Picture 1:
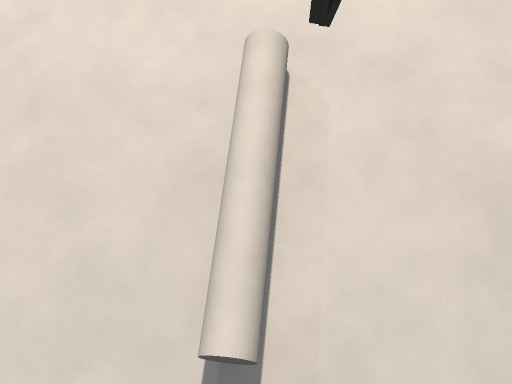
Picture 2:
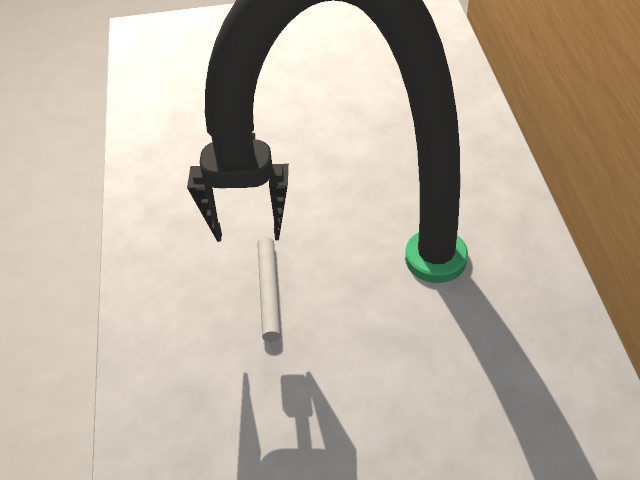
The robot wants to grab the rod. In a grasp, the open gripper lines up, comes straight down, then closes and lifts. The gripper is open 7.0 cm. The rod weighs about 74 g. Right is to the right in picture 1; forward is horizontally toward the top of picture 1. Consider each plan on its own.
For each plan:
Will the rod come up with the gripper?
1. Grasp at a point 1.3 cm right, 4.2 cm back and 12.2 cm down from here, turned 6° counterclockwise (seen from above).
Yes.
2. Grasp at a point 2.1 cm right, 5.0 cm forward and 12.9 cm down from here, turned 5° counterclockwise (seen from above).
Yes.
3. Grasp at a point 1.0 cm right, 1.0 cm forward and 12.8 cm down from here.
Yes.
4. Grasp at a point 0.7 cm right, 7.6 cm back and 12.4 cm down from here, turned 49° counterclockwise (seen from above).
No.
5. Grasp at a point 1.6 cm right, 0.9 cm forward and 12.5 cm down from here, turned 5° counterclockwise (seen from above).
Yes.
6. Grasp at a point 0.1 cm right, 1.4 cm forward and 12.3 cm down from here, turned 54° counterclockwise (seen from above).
No.
